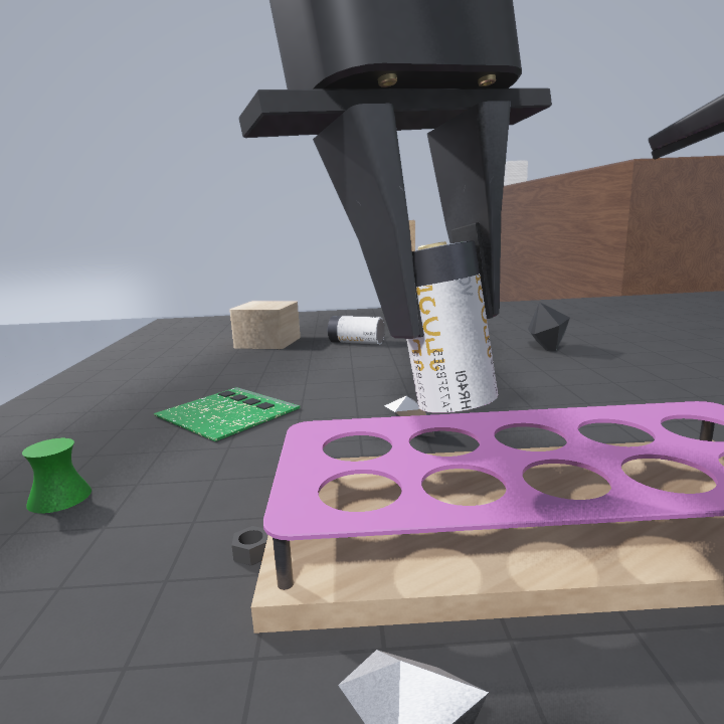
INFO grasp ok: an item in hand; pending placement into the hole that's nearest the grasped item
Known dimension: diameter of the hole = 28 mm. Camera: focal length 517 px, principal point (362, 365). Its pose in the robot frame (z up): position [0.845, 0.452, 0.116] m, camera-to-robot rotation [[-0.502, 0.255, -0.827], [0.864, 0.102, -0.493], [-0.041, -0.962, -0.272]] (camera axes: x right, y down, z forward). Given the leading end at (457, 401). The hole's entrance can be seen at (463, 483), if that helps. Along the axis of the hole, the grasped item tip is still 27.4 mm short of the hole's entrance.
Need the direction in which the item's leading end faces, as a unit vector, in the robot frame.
[0.02, 0.18, -0.98]

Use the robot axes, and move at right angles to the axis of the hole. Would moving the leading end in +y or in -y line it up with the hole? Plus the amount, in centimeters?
0.35 cm +y
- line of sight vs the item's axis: 75°

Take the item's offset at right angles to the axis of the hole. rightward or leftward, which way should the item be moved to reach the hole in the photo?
rightward
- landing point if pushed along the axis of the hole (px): (457, 476)

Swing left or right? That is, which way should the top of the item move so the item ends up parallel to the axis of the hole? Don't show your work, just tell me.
right
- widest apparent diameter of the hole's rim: 86 px
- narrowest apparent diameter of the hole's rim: 41 px
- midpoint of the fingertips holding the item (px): (446, 327)

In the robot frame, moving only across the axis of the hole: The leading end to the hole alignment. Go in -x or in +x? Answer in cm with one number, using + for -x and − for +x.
-0.37
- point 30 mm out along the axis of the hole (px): (464, 398)

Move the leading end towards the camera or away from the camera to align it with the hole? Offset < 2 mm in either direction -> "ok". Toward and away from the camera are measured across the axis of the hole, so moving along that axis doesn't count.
towards

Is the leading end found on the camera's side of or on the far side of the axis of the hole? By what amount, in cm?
0.47 cm to the far side
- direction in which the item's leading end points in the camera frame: [0.19, 0.97, 0.16]

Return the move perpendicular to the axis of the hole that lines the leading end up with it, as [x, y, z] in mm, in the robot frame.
[3.7, 3.5, 0.0]

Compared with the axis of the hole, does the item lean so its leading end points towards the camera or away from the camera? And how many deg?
5° towards

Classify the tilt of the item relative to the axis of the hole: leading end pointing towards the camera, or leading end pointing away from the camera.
towards
